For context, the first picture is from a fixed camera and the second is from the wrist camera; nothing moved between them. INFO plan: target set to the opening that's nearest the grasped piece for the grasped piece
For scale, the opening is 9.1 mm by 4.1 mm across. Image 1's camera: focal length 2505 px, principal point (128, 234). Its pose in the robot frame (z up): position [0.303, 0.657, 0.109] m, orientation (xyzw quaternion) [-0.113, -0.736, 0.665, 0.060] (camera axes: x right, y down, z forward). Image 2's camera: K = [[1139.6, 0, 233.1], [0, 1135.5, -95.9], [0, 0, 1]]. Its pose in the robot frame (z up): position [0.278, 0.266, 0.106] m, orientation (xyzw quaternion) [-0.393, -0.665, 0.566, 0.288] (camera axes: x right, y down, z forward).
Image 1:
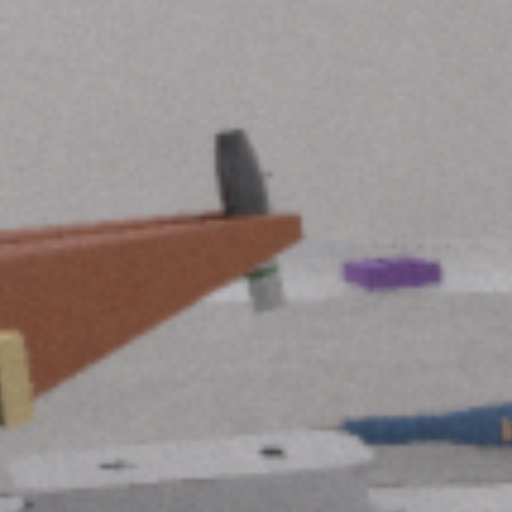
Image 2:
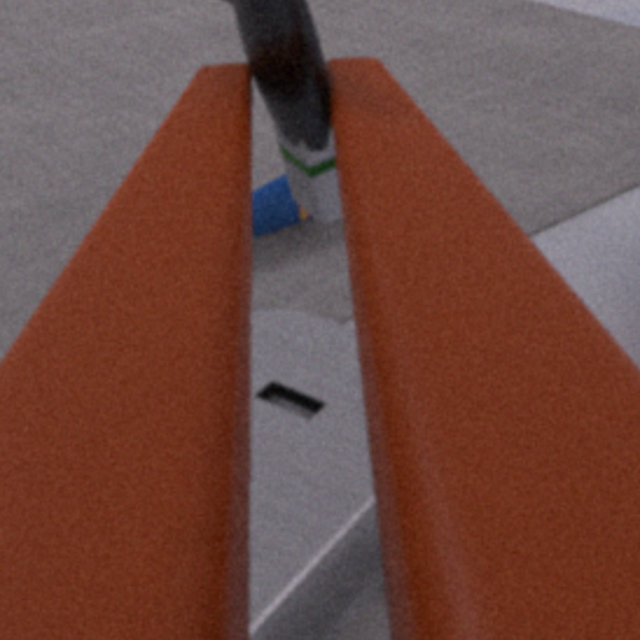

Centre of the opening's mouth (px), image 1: (271, 452)
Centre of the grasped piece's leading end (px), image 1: (270, 309)
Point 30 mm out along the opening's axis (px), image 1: (263, 300)
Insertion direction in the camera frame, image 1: [0.06, 0.99, 0.11]
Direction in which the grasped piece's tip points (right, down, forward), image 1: [0.23, 0.97, 0.02]
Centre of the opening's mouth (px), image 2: (290, 399)
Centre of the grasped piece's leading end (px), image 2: (321, 206)
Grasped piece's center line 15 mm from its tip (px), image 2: (293, 96)
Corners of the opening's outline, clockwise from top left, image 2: (253, 395), (272, 380), (328, 403), (309, 420)
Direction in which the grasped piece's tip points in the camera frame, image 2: [0.24, 0.94, 0.24]
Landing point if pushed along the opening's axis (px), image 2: (331, 416)
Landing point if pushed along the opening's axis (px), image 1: (279, 458)
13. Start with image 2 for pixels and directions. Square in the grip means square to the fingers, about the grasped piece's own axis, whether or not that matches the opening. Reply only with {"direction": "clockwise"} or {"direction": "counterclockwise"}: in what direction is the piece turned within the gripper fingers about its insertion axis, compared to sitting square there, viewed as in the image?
{"direction": "counterclockwise"}
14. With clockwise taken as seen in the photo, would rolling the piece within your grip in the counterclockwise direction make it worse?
Yes
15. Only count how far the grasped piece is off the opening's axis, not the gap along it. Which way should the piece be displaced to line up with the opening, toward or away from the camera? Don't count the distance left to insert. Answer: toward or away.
away
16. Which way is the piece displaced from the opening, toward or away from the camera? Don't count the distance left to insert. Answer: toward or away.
toward
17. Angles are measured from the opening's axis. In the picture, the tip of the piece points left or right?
right
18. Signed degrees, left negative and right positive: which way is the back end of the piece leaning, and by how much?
-10°
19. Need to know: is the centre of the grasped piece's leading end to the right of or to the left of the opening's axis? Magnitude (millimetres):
5.2 mm right
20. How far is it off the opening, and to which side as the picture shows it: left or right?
5.2 mm to the right
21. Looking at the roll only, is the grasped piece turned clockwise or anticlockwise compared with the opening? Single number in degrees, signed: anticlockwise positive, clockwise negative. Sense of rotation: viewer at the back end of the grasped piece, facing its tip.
-28
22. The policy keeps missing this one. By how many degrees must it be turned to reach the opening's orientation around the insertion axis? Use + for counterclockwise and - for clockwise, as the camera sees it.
28°
